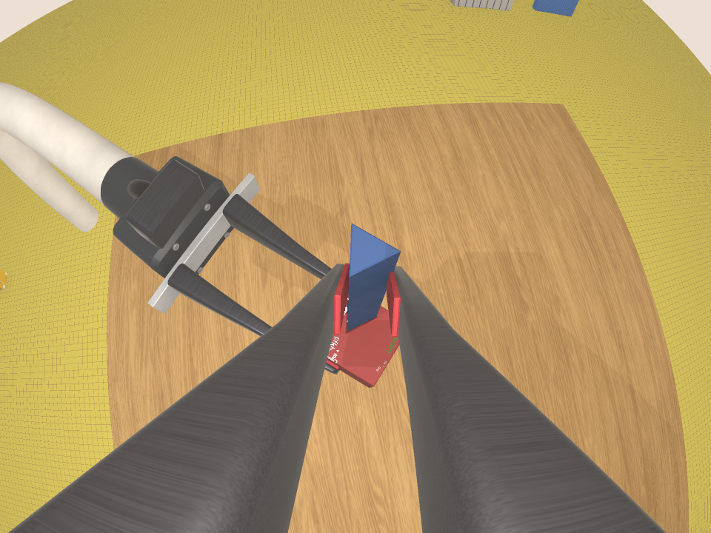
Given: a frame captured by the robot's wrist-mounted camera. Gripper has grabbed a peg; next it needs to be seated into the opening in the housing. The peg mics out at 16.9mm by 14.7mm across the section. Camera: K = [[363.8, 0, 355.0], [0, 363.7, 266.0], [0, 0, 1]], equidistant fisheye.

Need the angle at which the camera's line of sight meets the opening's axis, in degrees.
13

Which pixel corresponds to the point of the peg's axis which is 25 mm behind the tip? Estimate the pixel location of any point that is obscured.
(359, 304)

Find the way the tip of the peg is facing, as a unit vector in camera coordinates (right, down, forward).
[-0.03, 0.35, 0.94]

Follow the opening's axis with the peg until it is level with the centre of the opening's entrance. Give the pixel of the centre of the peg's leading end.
(356, 321)

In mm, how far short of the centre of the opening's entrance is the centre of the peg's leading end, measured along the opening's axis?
Hard to tell when looking along the axis: roughly 6 to 27 mm. A side view would settle it.

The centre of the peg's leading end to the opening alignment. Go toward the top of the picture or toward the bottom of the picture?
Up

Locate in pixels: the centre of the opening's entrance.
(357, 316)

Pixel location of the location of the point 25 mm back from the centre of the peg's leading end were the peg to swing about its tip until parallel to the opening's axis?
(359, 304)
